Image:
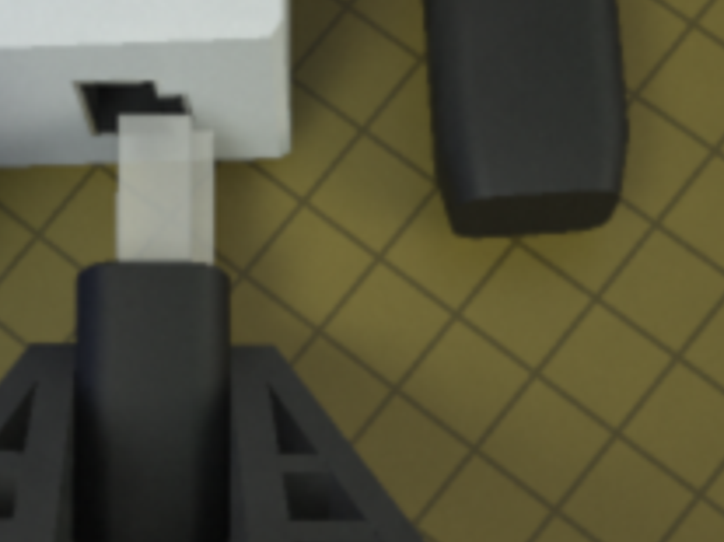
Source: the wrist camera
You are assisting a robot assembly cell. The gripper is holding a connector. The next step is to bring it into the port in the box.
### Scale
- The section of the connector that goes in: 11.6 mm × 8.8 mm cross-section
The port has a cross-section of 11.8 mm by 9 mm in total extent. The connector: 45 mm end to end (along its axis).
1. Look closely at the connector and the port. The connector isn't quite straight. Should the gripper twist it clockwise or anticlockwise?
anticlockwise
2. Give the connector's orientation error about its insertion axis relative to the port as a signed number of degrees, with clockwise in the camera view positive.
6°
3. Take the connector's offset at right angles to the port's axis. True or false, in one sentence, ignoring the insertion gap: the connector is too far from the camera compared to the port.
True, it is too far from the camera.
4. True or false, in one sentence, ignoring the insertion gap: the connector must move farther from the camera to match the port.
False, it must not move farther from the camera.
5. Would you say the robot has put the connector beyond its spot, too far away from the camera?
Yes
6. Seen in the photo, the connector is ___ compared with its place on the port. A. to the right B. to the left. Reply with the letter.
A
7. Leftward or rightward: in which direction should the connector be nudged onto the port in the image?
Leftward
